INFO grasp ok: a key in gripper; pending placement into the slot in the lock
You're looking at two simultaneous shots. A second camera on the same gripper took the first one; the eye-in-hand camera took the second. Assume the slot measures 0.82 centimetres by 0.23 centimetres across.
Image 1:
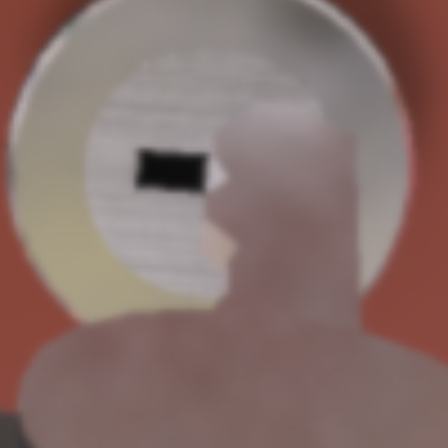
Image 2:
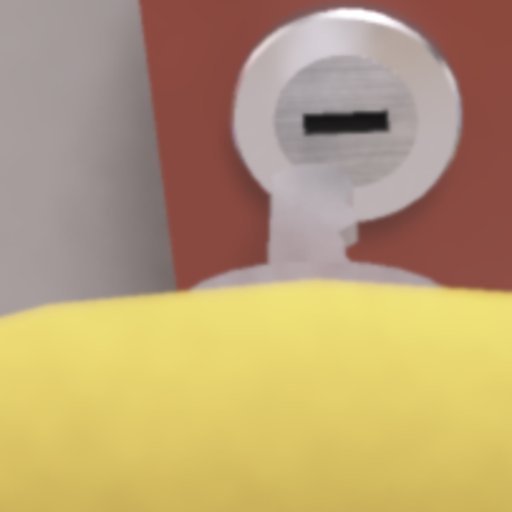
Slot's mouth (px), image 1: (211,174)
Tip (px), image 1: (279,121)
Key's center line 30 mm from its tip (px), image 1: (273,370)
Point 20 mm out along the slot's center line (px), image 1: (227,274)
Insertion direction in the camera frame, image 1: [-0.07, -0.36, 0.93]
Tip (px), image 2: (314,173)
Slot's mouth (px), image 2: (345,122)
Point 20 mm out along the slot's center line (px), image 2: (340,224)
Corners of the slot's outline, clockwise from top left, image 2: (302,113), (388,109), (389,132), (303,135)
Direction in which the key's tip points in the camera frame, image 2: [-0.02, -0.45, 0.89]
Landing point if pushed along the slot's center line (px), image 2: (315,160)
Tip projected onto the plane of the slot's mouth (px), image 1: (276,109)
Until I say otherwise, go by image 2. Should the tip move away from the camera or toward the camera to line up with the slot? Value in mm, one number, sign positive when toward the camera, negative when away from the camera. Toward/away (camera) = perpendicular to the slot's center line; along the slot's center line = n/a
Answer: +4.2
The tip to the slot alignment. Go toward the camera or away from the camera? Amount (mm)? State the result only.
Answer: Toward, 4.2 mm
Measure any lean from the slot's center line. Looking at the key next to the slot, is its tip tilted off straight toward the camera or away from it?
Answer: Its tip is tilted off away from the camera.
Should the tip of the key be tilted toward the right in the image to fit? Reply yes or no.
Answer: yes
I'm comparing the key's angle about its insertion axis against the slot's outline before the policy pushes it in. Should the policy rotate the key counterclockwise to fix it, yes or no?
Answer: Yes.
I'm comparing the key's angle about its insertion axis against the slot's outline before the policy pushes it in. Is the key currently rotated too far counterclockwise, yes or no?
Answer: No.
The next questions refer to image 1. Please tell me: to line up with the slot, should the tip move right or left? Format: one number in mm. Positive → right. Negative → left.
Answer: -3.5
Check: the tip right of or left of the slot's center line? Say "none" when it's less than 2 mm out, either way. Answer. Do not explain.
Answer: Right
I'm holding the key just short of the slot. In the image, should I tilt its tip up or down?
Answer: Down
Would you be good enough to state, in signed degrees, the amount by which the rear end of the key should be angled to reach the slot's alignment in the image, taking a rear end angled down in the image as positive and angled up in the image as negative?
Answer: -8.5°
